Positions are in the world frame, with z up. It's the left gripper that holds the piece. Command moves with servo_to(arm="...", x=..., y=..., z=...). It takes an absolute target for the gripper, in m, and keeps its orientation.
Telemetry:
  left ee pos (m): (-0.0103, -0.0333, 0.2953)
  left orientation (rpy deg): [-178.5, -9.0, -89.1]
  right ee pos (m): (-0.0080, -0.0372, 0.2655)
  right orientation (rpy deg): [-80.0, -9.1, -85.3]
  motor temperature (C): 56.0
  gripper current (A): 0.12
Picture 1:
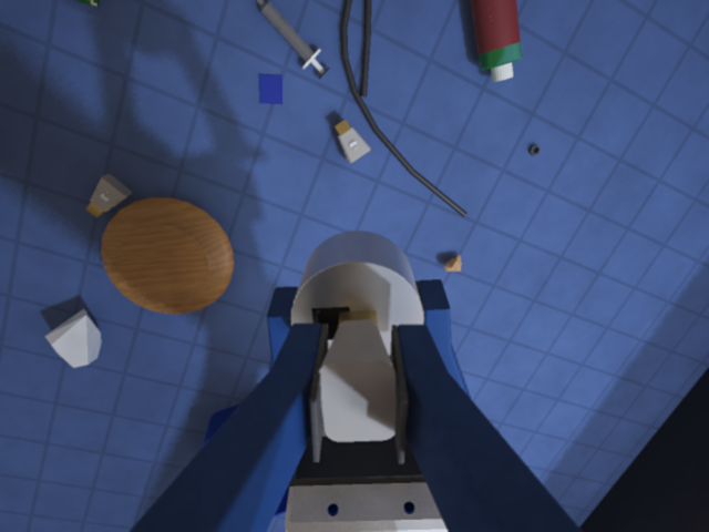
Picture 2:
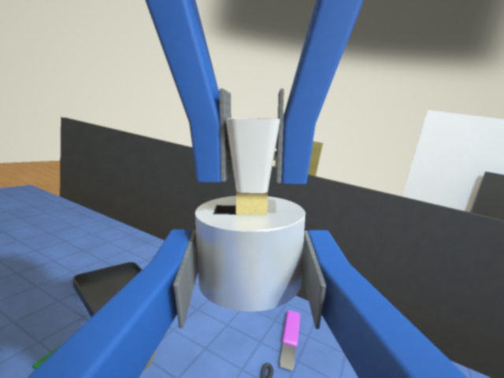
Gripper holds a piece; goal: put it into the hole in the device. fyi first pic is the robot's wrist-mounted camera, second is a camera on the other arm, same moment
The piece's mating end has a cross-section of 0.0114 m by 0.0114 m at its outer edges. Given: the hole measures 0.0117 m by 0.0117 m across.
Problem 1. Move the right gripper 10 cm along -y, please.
servo_to(arm="right", x=-0.0080, y=-0.1372, z=0.2655)
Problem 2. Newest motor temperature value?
56.0 C
